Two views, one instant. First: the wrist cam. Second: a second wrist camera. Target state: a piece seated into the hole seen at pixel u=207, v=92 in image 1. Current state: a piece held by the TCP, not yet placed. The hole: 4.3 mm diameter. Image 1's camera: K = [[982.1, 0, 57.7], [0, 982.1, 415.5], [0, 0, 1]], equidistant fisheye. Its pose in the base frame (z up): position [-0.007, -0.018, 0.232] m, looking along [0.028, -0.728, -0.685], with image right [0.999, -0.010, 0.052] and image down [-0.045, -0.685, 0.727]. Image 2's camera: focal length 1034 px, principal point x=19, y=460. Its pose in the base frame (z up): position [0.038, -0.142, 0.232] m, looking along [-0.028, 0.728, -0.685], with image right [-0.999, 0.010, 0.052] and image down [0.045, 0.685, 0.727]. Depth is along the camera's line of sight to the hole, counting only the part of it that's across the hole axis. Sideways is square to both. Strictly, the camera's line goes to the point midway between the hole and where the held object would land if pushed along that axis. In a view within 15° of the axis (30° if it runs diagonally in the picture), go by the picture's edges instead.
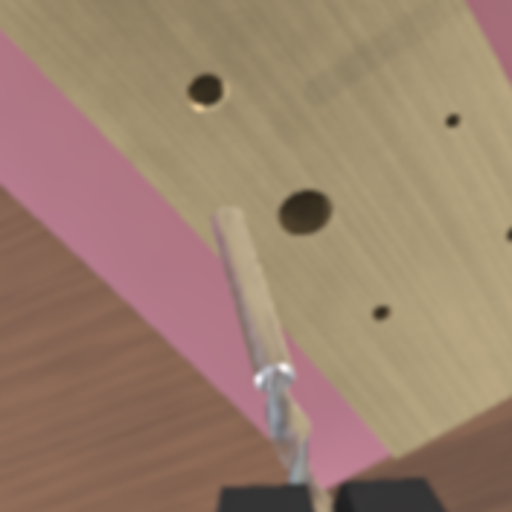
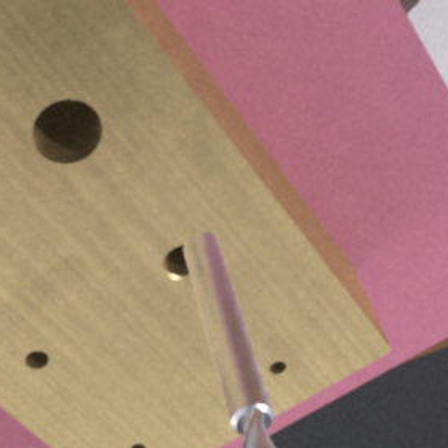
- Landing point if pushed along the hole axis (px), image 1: x=209, y=165

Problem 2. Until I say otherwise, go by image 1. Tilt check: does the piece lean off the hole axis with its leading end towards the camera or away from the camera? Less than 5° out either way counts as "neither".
neither
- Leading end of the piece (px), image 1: x=226, y=217
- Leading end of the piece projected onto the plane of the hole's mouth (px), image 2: x=183, y=187
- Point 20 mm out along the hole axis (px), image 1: x=242, y=188
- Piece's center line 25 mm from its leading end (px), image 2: x=251, y=415
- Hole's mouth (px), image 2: x=183, y=262
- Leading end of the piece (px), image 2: x=201, y=245
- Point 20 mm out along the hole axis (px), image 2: x=215, y=378
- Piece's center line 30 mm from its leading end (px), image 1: x=285, y=415

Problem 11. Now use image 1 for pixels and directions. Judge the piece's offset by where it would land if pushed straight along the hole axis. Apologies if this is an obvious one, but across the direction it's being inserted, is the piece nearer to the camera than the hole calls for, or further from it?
further

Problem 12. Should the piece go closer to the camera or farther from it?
Closer
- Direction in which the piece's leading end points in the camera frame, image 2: [-0.05, -0.73, 0.68]
